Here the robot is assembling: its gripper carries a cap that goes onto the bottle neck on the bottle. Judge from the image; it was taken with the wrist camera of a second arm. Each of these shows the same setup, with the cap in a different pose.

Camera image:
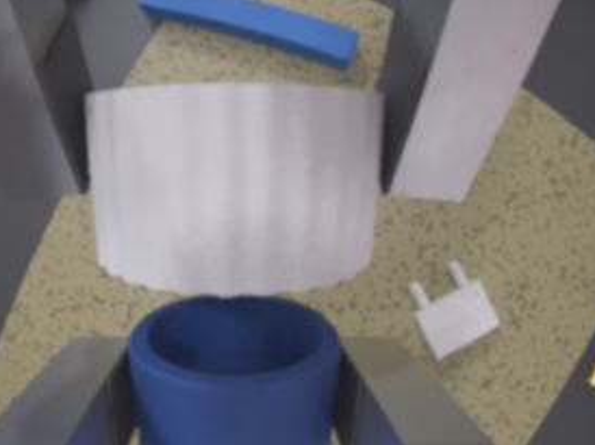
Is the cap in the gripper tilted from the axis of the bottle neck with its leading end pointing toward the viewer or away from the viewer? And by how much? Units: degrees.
0°

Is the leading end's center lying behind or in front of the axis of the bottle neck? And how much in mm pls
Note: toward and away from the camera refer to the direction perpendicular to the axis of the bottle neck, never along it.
0.0 mm
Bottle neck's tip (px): [234, 330]
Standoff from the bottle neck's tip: 18.1 mm

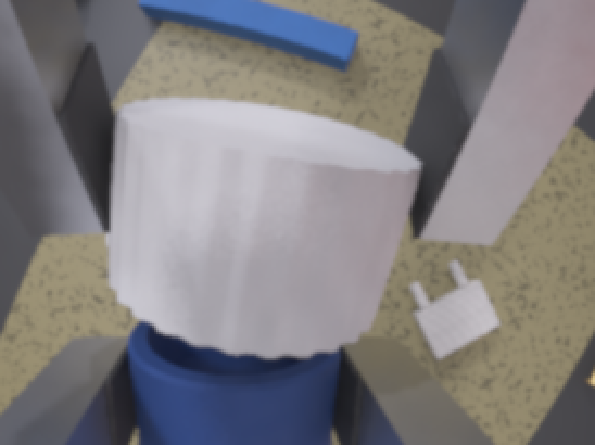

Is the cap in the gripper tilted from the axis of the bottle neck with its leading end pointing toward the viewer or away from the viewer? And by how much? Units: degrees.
7° away

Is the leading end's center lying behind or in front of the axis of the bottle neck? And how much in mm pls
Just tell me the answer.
1.9 mm in front
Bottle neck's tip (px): [234, 330]
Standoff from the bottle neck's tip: 12.2 mm

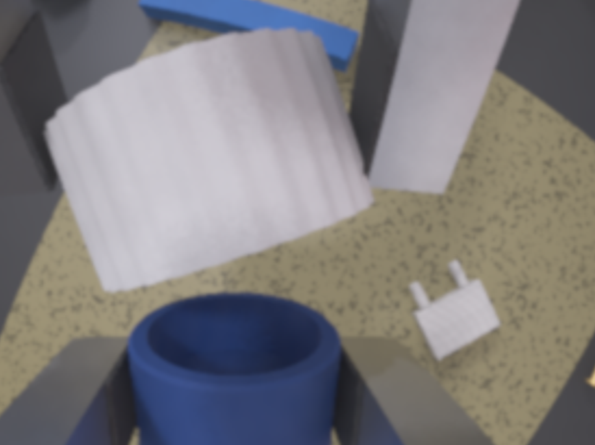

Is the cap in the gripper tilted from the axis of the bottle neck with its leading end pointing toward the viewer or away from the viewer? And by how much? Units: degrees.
10° toward

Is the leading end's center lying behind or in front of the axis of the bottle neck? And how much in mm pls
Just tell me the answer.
2.9 mm in front
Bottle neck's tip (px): [234, 330]
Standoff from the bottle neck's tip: 20.3 mm

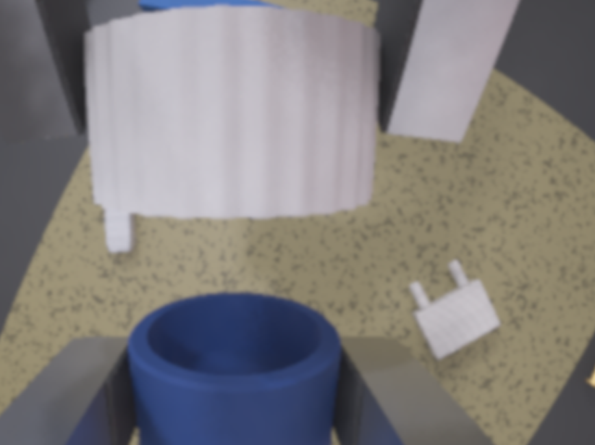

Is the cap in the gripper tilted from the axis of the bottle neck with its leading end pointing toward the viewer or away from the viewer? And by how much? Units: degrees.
1° toward

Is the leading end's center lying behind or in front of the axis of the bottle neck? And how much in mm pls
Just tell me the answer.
2.3 mm behind
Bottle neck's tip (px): [234, 330]
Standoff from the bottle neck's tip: 28.7 mm

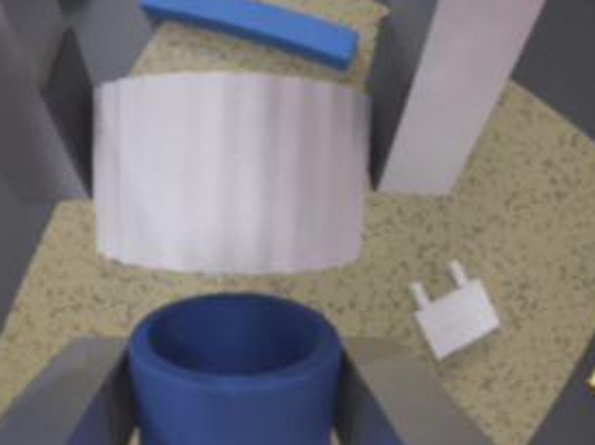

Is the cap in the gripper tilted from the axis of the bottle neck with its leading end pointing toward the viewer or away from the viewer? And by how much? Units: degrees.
6° toward

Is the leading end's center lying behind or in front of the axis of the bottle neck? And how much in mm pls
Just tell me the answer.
3.7 mm behind
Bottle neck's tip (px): [234, 330]
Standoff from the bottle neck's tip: 17.6 mm

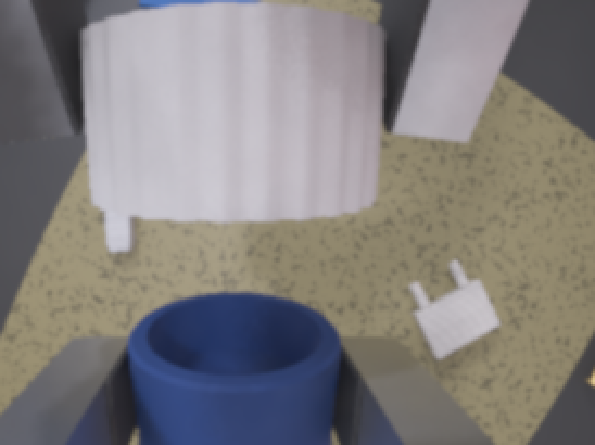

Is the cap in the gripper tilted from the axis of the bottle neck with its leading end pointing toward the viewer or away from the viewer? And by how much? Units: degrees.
0°

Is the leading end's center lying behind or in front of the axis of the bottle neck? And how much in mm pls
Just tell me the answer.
0.0 mm
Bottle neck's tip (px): [234, 330]
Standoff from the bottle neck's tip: 29.0 mm

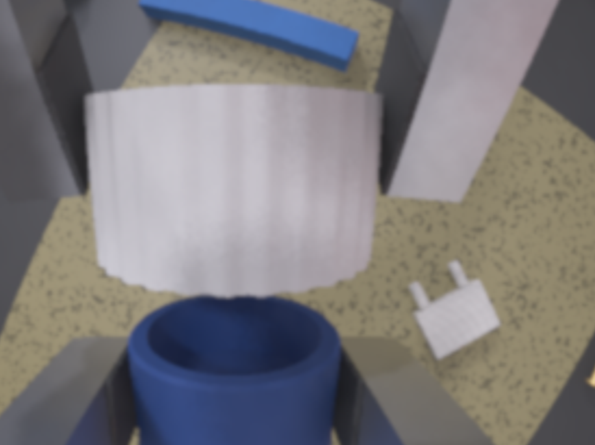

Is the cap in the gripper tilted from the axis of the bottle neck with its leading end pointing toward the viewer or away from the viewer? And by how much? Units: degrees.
0°

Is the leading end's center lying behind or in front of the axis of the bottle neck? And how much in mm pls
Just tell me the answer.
0.2 mm behind
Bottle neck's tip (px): [234, 330]
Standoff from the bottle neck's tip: 17.9 mm

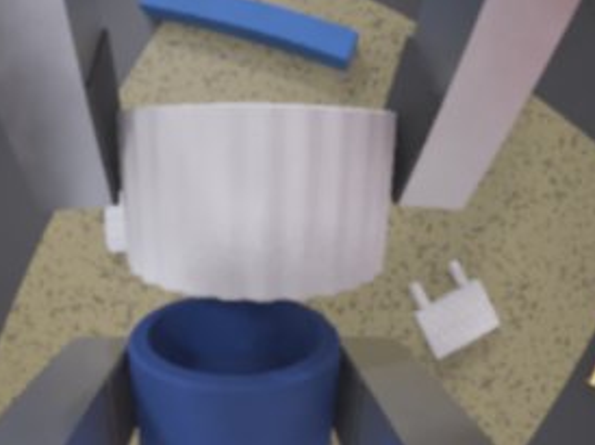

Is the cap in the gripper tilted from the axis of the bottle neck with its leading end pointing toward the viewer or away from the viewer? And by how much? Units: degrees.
0°

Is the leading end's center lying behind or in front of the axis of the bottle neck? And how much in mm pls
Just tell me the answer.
6.0 mm behind
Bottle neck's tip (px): [234, 330]
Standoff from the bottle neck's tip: 14.8 mm
